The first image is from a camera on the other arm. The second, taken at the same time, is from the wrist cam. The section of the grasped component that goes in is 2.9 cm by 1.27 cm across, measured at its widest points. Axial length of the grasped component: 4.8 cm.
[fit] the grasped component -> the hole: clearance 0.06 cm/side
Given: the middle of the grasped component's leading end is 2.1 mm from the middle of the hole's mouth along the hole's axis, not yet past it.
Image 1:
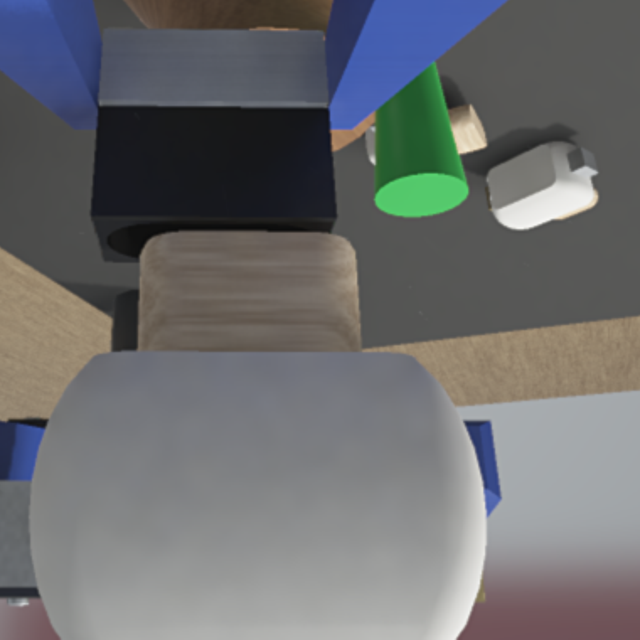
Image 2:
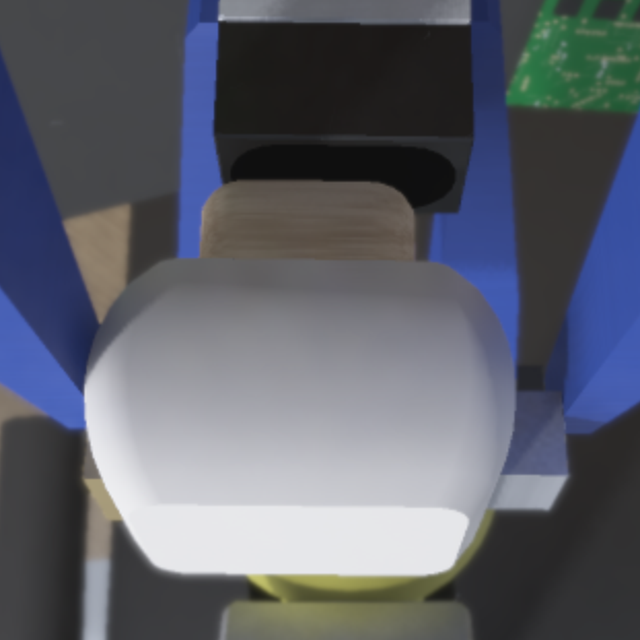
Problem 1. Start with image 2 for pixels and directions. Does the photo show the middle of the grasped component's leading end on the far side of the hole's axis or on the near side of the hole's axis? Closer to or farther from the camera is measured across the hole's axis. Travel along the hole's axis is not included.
far side
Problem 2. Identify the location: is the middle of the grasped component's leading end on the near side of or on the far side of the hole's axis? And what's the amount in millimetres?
far side, 4 mm
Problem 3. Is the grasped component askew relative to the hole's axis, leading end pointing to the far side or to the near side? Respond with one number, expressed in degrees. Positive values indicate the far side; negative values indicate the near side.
4
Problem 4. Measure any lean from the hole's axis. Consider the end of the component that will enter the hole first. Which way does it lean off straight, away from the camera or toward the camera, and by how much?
Away from the camera, 4°
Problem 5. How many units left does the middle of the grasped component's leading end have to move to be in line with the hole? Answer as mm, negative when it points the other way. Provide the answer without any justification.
-5
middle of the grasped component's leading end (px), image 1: [248, 246]
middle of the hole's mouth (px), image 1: [213, 243]
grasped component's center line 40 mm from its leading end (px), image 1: [253, 570]
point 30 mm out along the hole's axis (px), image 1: [213, 465]
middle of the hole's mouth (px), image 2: [343, 178]
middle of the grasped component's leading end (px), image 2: [308, 210]
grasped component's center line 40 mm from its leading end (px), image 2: [302, 481]
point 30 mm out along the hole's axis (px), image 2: [341, 386]
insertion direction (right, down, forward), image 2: [0.01, -0.96, 0.28]
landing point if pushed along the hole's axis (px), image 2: [308, 196]
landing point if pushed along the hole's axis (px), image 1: [247, 231]
